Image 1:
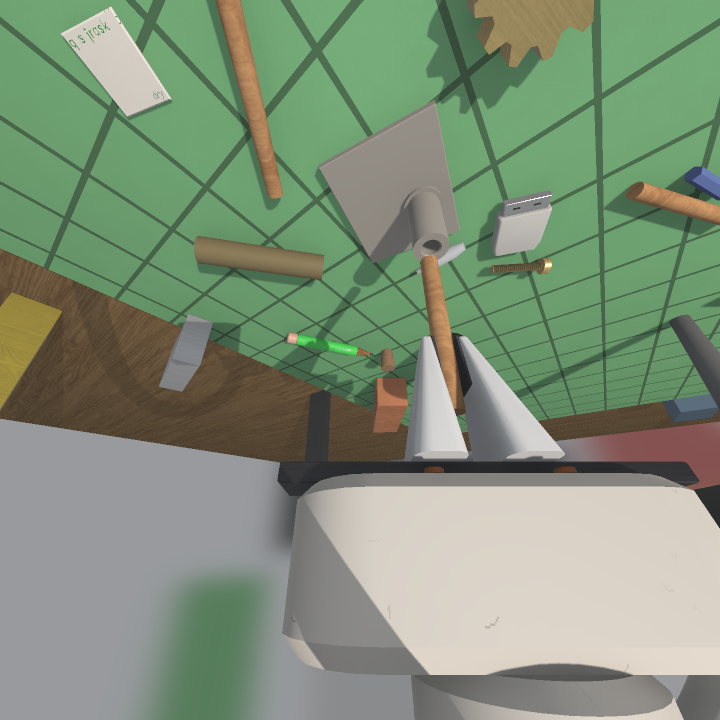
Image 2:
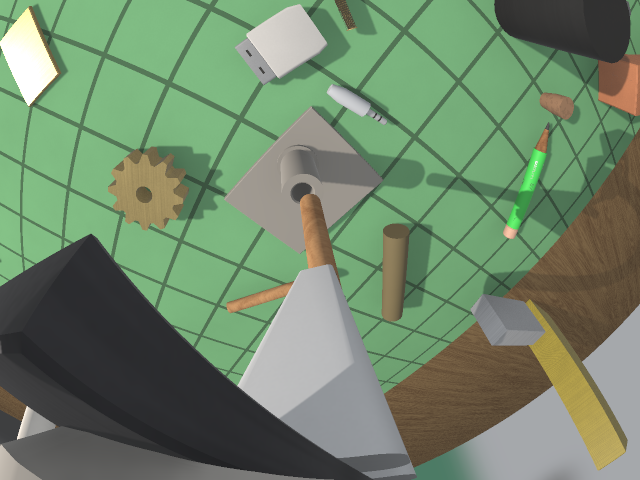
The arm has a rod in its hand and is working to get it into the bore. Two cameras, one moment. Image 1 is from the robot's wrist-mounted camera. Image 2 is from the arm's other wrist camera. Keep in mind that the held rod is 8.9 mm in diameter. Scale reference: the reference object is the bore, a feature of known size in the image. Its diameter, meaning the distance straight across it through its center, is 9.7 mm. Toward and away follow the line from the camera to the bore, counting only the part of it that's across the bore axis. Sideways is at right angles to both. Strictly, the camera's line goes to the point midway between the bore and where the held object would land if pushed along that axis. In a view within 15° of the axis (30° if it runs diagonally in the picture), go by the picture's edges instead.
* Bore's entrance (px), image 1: (431, 248)
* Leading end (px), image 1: (428, 261)
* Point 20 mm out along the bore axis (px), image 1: (436, 276)
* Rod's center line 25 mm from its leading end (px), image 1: (434, 298)
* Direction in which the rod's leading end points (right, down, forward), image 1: [0.02, -0.86, 0.50]
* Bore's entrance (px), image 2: (302, 193)
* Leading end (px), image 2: (310, 202)
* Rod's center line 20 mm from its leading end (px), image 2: (315, 228)
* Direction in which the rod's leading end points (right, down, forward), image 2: [-0.14, -0.61, 0.78]
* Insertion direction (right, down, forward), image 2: [-0.15, -0.59, 0.79]
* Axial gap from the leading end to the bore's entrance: 8 mm
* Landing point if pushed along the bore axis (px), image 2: (308, 195)
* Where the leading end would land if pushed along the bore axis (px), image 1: (426, 251)
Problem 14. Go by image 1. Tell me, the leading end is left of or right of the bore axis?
Left
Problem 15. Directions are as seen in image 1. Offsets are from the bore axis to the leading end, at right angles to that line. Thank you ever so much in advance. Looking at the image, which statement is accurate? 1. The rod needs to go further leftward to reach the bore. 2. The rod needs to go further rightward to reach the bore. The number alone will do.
2
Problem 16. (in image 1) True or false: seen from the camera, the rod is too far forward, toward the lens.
False
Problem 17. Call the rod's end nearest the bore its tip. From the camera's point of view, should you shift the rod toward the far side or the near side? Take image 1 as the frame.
The near side
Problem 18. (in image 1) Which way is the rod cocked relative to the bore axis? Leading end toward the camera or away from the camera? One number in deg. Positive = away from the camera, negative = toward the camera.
1
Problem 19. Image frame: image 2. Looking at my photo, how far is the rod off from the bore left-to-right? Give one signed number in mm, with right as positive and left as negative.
+2 mm
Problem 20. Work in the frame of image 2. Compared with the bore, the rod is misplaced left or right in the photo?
Right
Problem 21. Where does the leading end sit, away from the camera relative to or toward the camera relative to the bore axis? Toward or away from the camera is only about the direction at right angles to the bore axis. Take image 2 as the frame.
Away
